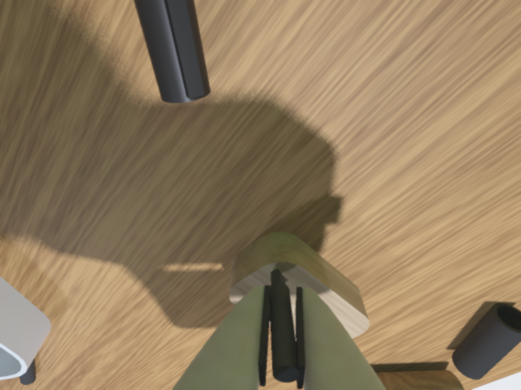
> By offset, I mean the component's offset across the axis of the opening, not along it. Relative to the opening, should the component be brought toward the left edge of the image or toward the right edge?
It should be brought toward the right edge.
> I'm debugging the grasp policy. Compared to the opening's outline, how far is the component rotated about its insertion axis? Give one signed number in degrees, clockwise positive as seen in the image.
19°
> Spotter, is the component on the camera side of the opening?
Yes
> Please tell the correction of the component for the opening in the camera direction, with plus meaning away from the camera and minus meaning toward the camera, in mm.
+4.5 mm
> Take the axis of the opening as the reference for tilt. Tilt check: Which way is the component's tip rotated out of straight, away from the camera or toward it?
The tip is rotated 5° away from the camera.
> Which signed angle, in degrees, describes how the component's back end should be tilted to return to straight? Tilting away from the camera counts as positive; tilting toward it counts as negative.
+5°
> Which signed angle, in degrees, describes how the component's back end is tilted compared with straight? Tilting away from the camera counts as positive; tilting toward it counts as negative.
-5°
